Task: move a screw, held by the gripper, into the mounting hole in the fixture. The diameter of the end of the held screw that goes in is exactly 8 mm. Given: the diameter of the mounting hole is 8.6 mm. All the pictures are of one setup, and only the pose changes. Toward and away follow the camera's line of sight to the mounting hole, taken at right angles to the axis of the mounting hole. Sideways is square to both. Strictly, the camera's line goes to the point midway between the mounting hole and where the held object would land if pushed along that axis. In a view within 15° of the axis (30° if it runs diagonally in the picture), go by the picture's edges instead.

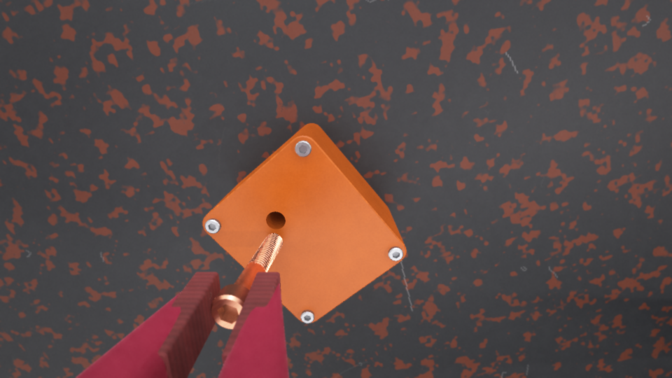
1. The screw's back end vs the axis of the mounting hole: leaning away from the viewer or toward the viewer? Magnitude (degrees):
3° away
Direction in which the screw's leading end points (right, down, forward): [0.10, -0.30, 0.95]
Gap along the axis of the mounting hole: 2 mm

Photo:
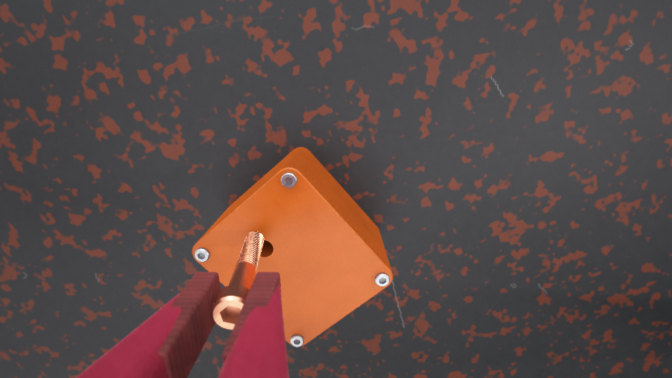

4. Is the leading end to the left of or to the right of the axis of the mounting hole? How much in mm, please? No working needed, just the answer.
5 mm left
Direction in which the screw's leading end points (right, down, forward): [-0.09, -0.33, 0.94]
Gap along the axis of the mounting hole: 1 mm

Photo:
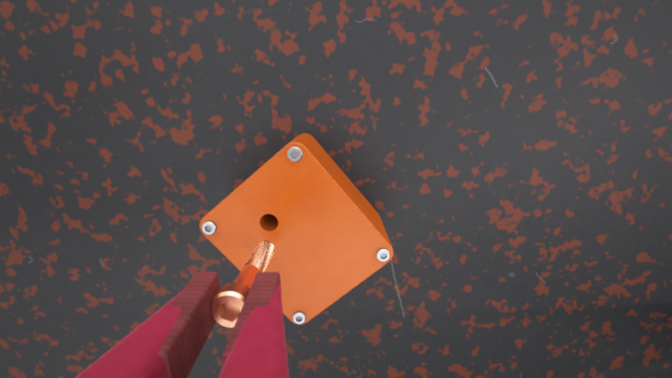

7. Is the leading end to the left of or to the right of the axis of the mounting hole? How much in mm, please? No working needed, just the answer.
4 mm right

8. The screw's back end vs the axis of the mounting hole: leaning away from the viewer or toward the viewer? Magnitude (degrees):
2° toward
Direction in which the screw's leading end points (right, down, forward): [0.01, -0.21, 0.98]
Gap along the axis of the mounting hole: 8 mm

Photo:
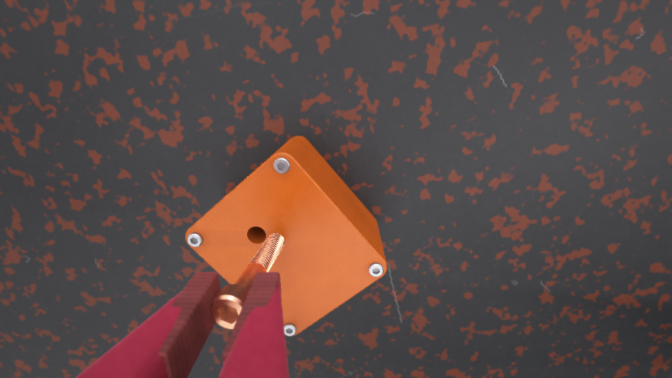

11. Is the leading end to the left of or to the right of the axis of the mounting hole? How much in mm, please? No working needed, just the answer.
9 mm right

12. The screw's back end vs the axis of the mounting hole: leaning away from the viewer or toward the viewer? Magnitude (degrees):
3° away
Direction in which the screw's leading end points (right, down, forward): [0.13, -0.31, 0.94]
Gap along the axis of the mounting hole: 1 mm

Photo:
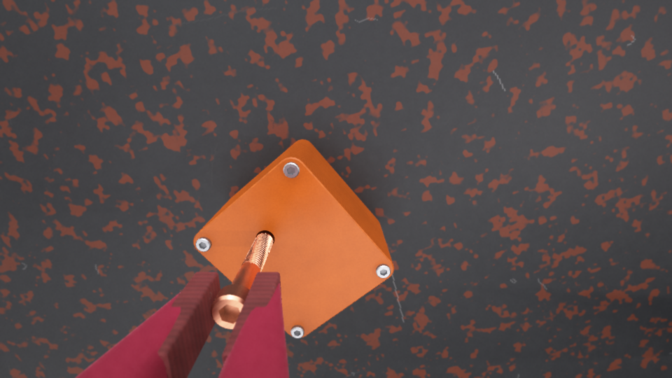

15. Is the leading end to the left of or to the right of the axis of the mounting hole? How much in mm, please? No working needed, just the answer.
0 mm

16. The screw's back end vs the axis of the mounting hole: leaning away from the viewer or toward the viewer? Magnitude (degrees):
0°
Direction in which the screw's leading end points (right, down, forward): [0.00, -0.30, 0.95]
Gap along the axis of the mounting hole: 2 mm

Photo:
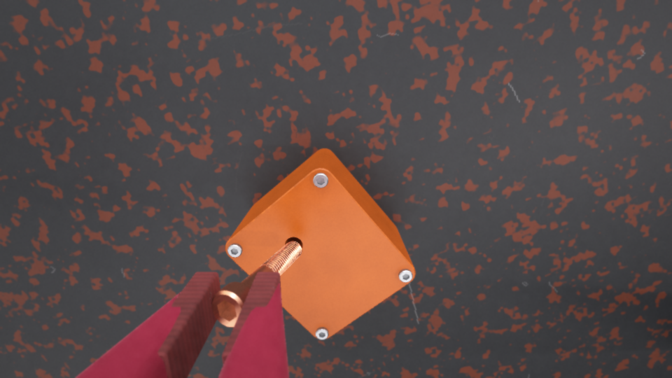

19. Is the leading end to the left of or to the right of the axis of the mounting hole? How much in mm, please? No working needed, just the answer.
1 mm right

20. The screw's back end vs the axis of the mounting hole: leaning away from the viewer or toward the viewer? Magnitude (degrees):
0°
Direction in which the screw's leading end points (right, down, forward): [0.30, -0.21, 0.93]
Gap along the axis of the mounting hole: 9 mm

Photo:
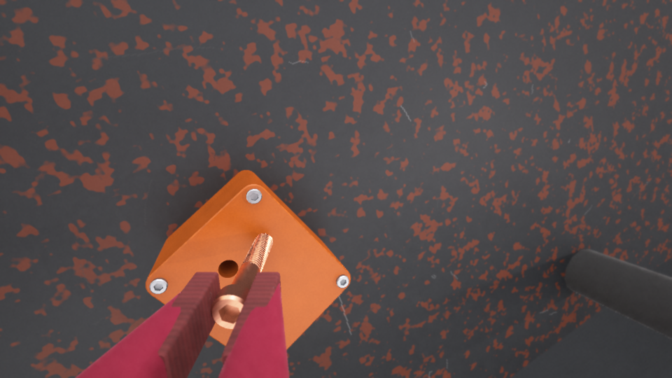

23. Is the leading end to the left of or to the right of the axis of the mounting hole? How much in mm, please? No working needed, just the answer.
17 mm right

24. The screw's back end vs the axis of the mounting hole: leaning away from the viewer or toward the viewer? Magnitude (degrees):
5° away
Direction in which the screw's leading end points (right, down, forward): [0.00, -0.30, 0.95]
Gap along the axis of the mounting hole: 3 mm

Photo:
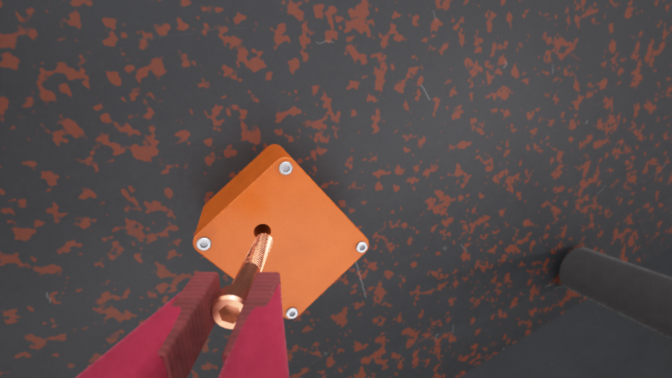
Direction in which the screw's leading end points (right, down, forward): [0.00, -0.30, 0.95]
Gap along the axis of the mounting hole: 20 mm
